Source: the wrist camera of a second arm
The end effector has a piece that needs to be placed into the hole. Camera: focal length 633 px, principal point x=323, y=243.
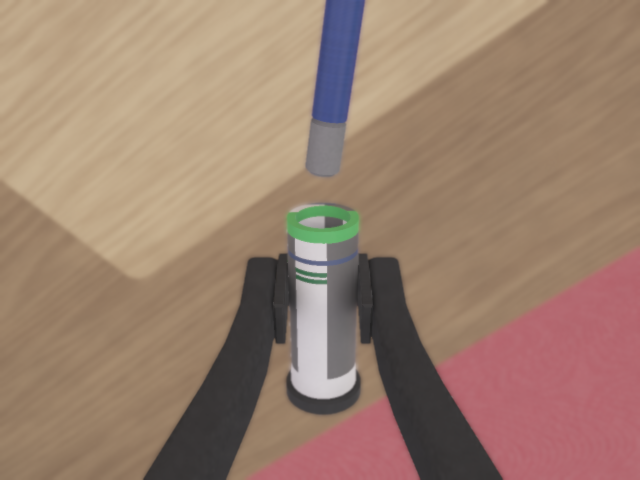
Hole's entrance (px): x=322, y=216
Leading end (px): x=321, y=172
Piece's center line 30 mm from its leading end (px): x=341, y=31
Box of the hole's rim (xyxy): [295, 205, 350, 228]
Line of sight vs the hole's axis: 66°
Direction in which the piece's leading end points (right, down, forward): [-0.13, 0.88, 0.45]
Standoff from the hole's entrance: 8.3 mm
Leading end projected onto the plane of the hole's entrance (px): x=321, y=207

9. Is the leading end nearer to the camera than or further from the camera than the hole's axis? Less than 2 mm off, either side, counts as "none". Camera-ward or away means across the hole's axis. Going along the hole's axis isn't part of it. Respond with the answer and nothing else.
Further

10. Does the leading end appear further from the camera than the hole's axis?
Yes

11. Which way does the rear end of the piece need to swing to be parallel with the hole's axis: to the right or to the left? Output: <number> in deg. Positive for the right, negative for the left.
-8

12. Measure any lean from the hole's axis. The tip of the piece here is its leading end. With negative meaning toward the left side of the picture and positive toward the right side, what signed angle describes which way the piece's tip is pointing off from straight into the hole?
-8°

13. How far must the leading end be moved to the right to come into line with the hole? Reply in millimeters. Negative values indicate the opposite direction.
0.2
